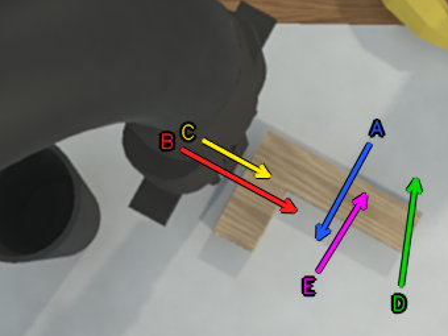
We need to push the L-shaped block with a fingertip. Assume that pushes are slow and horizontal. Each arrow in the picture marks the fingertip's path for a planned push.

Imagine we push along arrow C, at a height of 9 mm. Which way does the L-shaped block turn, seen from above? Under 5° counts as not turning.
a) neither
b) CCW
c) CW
a
